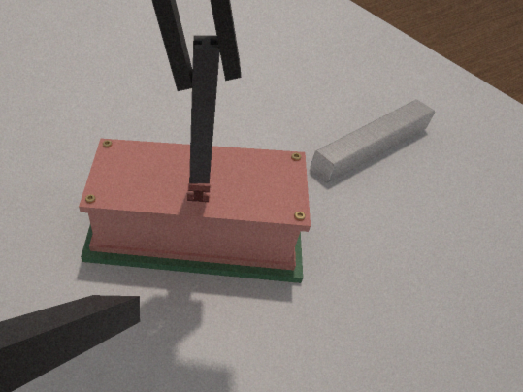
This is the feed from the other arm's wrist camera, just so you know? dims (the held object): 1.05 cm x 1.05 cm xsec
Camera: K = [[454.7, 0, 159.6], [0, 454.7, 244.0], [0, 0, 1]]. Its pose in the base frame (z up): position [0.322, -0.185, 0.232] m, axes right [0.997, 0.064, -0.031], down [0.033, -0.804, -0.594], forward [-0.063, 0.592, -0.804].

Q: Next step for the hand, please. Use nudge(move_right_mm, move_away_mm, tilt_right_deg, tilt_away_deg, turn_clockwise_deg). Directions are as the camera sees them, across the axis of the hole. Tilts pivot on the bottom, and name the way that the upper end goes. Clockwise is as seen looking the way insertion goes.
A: nudge(0.0, 0.0, 0, 0, 5)
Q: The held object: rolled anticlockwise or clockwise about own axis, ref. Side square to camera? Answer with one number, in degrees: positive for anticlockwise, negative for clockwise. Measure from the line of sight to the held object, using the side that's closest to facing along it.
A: 2
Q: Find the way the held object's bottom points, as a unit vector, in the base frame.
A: [0.00, 0.00, -1.00]
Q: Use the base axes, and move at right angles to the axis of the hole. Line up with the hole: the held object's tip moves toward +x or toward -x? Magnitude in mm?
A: 0.0 mm
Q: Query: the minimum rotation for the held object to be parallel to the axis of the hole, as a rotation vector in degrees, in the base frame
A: [0, 0, 0]
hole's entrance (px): x=198, y=192
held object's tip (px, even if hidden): x=199, y=177
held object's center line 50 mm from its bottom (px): x=203, y=96
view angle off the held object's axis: 45°
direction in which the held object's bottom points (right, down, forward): [0.03, 0.59, 0.80]
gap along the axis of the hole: 11.8 mm
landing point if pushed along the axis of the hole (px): x=198, y=192
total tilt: 0°
